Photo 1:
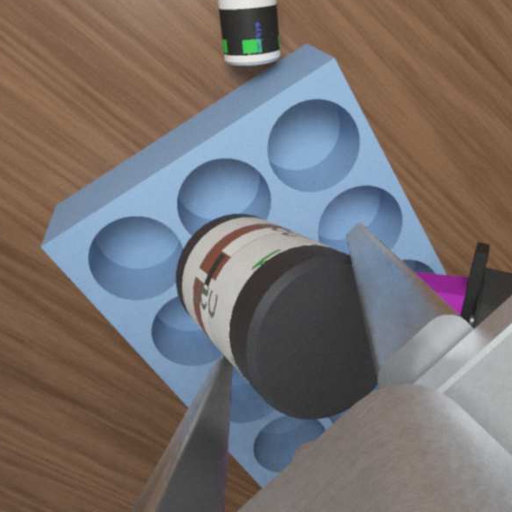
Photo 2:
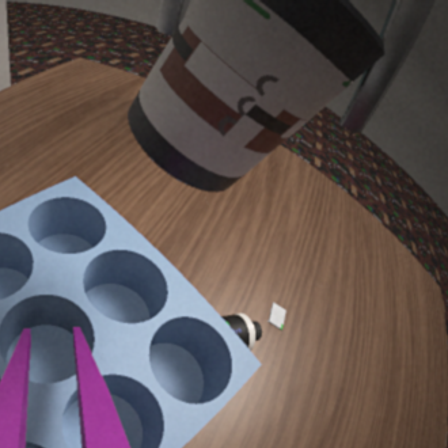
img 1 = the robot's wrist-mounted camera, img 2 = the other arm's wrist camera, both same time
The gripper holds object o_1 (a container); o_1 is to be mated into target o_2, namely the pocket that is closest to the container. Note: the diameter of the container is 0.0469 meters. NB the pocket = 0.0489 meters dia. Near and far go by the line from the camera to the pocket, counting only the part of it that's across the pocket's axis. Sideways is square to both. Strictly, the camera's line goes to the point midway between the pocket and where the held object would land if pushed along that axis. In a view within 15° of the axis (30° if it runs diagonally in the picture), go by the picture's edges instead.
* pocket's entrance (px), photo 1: (224, 203)
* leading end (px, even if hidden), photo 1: (234, 273)
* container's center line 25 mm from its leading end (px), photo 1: (258, 290)
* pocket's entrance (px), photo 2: (126, 283)
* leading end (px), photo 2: (182, 143)
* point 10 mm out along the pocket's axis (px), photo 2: (130, 273)
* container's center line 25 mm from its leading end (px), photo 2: (220, 98)
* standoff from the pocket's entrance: 89 mm
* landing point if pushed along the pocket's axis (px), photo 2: (133, 274)
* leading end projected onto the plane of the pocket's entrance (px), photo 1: (213, 194)

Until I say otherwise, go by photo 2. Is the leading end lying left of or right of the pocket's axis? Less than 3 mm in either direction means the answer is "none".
none

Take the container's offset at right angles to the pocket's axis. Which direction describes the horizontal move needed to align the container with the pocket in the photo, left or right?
Left

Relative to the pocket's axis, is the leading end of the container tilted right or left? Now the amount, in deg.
17° left

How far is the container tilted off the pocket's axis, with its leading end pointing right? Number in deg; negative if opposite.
-17

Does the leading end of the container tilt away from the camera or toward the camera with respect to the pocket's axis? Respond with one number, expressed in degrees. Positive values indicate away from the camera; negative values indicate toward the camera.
5

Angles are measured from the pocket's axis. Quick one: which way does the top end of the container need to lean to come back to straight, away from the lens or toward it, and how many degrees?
Away from the lens, 5°

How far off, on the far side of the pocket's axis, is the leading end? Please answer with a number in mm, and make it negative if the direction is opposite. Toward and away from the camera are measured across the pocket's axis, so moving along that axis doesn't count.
8

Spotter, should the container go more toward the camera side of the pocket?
Yes
